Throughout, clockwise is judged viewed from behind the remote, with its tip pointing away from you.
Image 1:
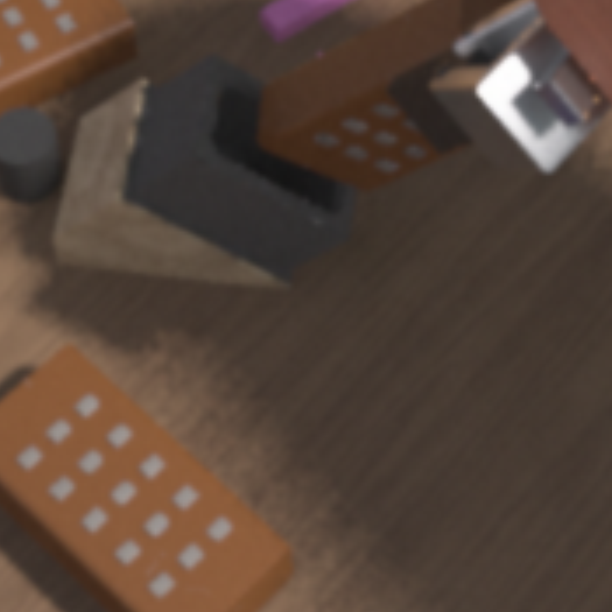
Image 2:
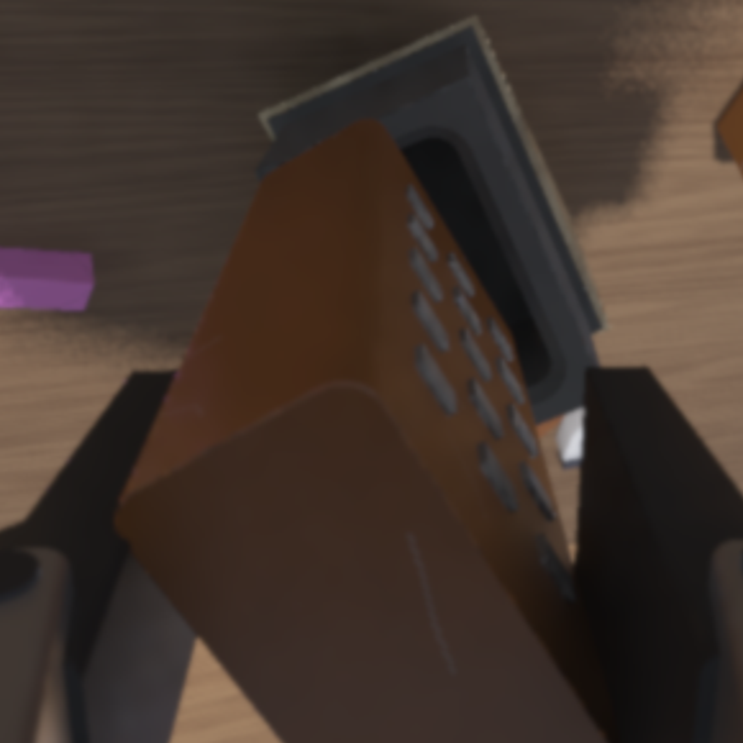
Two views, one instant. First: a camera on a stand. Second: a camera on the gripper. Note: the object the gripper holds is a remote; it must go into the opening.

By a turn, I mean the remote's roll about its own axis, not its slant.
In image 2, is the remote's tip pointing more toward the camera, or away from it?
Away
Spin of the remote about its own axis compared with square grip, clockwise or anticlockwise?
Anticlockwise
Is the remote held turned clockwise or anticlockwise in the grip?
Anticlockwise
